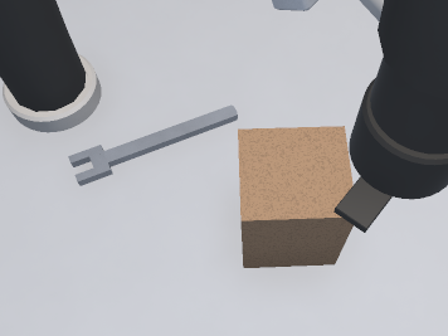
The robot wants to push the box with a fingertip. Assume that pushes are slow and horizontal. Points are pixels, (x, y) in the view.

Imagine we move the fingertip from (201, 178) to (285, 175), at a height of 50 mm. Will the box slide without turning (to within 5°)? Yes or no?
No
